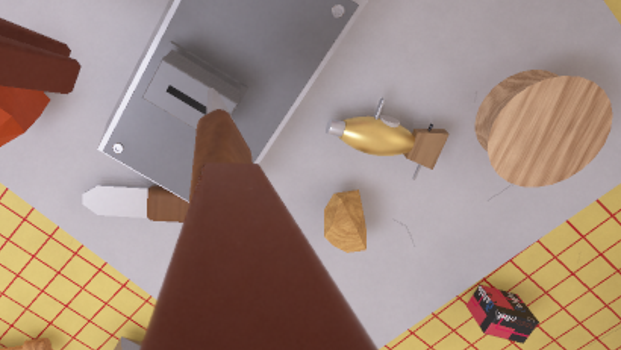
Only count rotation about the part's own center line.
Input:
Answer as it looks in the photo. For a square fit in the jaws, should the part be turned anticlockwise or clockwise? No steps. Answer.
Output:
clockwise

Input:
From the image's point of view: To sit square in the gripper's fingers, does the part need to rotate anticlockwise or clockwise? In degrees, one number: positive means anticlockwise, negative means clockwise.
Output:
-31

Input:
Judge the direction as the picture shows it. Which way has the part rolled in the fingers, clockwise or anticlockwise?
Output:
anticlockwise

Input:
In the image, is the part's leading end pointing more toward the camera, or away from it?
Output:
away
